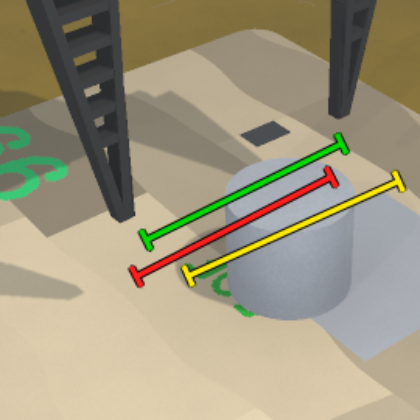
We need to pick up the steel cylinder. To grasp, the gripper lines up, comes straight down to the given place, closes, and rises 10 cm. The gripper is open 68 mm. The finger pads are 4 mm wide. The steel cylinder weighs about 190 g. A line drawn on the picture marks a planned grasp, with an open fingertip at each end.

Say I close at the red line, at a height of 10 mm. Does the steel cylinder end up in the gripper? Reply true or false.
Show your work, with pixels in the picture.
Open fingertips: [136, 276] and [331, 177]
Way in: clear.
The fingers overlap it by 18 mm from their tips.
They only catch its edge, so the first finger pushes it aside.
Answer: false
